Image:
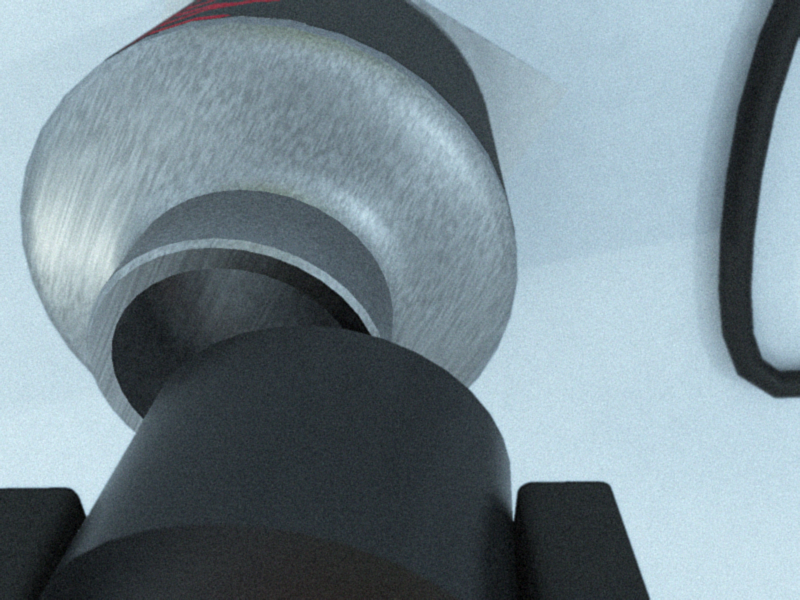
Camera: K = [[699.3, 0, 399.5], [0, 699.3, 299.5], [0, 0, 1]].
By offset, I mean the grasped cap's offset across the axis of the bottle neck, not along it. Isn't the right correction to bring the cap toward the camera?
Yes
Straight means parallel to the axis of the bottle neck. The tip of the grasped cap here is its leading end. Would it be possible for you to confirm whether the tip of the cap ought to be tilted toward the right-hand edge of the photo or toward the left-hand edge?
It ought to be tilted toward the left-hand edge.
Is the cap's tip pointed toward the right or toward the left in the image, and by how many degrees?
Toward the right, 3°
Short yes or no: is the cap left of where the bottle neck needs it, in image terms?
No
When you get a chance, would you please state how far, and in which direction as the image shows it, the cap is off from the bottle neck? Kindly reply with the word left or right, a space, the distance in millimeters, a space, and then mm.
right 11.3 mm
